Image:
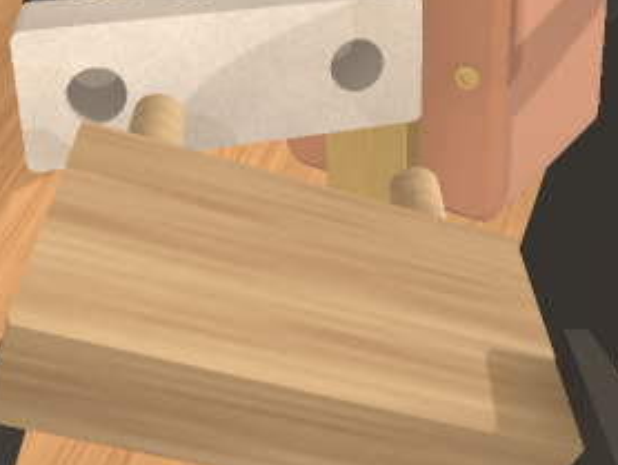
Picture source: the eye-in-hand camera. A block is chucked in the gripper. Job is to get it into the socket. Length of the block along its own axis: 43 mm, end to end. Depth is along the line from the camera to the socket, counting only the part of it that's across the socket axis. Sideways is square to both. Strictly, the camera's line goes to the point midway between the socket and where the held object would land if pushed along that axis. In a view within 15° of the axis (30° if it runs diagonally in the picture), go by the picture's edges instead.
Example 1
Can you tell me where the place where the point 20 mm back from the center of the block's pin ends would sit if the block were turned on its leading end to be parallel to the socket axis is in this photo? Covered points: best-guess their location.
[329, 220]
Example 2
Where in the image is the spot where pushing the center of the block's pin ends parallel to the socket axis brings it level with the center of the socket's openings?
[280, 130]
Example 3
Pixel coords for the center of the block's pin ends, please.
[290, 149]
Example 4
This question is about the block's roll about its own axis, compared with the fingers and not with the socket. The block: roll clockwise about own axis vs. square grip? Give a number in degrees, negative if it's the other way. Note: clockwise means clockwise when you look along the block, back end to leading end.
20.1
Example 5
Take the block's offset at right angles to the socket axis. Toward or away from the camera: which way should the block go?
Toward the camera
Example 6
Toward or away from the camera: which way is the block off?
Away from the camera
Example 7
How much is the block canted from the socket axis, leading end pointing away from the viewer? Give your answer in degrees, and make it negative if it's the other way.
-6.6
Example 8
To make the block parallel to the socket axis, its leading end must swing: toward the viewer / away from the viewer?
away
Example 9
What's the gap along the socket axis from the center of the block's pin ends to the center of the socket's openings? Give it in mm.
7 mm
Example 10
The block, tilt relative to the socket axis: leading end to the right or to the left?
right
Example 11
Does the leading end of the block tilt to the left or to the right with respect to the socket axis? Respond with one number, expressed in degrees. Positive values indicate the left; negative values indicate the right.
-17.4
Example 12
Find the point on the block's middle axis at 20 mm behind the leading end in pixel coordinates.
[289, 254]
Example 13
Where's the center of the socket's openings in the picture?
[231, 80]
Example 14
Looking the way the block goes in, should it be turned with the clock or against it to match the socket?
Against it
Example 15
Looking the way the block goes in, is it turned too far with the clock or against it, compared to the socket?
With it
